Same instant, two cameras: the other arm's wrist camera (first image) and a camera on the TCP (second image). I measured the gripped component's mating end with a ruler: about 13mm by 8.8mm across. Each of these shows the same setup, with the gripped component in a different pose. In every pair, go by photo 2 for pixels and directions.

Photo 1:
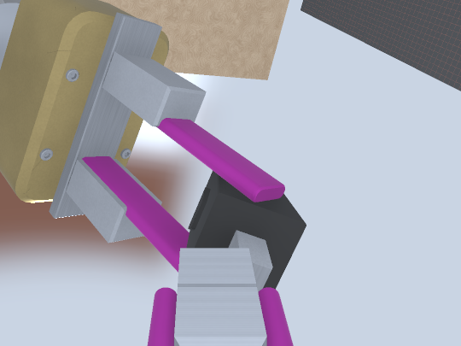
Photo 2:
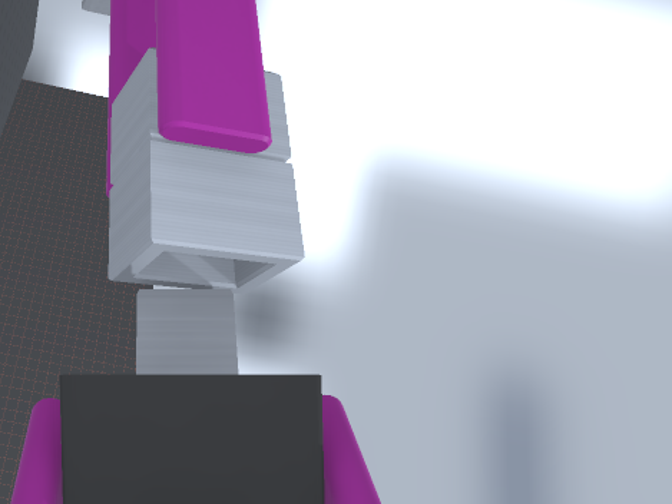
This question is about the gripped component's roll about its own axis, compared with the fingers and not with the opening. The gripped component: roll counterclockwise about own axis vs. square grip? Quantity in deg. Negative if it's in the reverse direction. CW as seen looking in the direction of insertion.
0

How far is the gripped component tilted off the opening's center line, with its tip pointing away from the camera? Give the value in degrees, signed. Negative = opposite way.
0

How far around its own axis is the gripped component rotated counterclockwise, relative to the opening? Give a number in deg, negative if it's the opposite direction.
21

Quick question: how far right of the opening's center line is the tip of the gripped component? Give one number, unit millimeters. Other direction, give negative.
-2.8
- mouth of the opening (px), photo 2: (203, 271)

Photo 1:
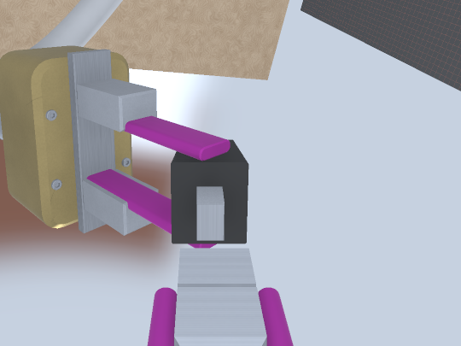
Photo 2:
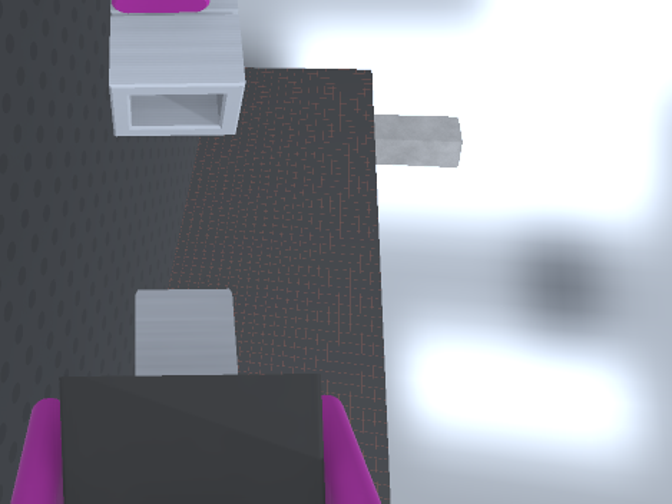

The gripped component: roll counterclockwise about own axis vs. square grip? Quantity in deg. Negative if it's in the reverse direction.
0

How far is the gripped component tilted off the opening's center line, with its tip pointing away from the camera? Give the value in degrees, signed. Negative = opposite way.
0

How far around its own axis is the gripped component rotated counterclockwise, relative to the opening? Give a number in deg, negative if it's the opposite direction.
0

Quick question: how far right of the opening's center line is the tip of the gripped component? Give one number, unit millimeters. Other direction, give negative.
0.0
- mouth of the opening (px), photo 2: (176, 112)

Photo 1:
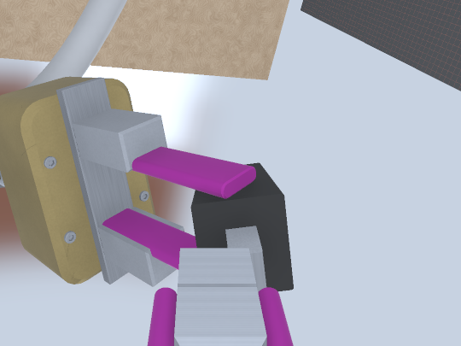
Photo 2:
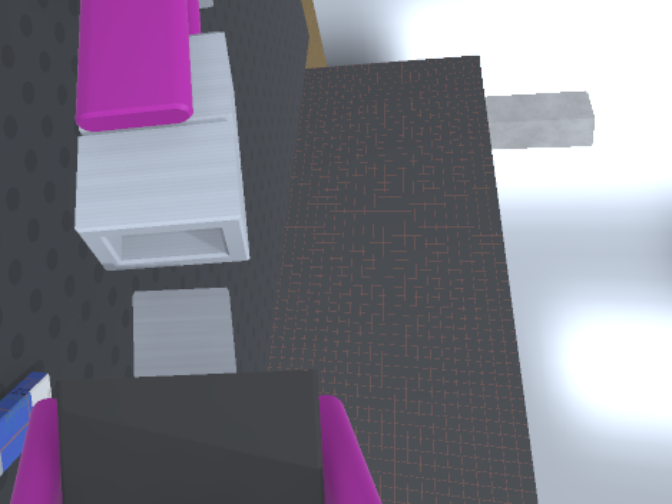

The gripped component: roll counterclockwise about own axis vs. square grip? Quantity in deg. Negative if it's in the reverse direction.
2

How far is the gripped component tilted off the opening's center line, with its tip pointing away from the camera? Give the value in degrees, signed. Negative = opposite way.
0

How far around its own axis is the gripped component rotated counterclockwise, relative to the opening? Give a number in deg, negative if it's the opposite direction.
-8

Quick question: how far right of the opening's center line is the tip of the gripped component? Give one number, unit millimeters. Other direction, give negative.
1.6
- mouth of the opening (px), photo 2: (167, 247)
